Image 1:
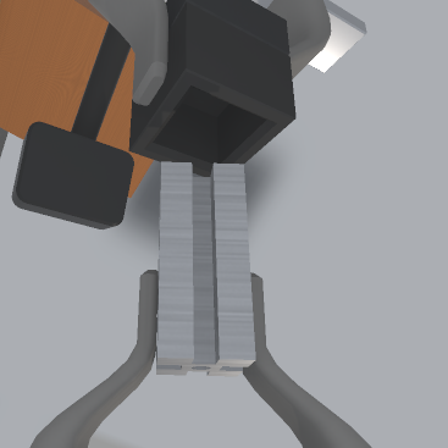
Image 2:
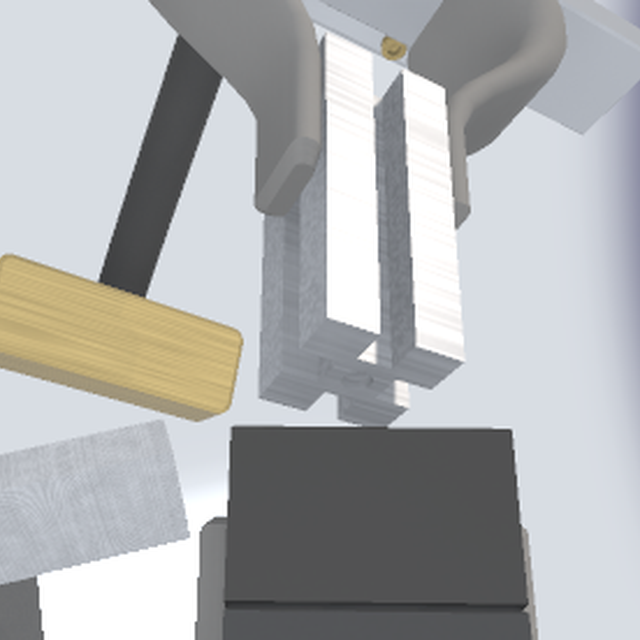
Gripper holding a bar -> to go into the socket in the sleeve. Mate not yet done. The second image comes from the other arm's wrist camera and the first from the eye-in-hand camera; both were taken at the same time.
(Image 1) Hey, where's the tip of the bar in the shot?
(198, 186)
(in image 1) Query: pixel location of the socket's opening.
(207, 136)
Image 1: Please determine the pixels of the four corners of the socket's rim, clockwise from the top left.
(193, 93), (267, 125), (218, 170), (152, 147)
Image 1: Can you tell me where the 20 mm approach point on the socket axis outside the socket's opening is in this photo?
(208, 202)
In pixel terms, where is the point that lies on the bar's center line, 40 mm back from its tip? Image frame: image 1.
(200, 333)
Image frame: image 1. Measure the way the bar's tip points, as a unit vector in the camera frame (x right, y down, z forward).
[0.02, -0.94, 0.35]
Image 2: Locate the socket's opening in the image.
(359, 484)
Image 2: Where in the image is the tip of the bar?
(357, 380)
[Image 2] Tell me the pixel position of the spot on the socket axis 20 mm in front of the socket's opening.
(356, 355)
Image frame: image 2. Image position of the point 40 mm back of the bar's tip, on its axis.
(353, 153)
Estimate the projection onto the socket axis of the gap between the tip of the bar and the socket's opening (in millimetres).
13.3 mm
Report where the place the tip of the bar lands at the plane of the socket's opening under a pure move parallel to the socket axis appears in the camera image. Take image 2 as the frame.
(359, 471)
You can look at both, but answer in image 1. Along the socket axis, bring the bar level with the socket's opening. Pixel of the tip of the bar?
(198, 145)
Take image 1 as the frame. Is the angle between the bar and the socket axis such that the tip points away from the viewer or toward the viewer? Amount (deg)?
away, 1°
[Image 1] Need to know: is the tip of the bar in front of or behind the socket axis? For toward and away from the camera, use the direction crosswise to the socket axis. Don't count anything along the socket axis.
behind
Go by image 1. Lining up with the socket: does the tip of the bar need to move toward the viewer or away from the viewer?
toward
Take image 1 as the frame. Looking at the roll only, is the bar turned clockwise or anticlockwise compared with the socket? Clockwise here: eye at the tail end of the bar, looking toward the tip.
anticlockwise
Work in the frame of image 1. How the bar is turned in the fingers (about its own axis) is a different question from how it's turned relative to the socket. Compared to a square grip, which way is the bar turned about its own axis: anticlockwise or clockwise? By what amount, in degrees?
clockwise, 1°
